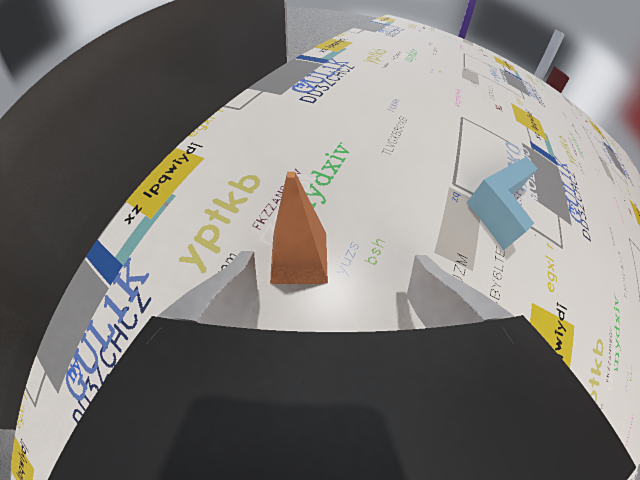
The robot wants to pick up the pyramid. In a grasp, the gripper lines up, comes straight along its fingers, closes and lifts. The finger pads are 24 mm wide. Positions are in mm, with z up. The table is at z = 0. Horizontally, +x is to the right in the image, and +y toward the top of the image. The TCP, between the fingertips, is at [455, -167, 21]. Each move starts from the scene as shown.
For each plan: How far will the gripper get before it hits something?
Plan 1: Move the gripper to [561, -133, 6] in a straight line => About 10 mm
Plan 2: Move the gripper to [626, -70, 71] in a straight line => About 12 mm
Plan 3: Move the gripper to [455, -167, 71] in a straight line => All the way
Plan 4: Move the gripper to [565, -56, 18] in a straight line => About 12 mm
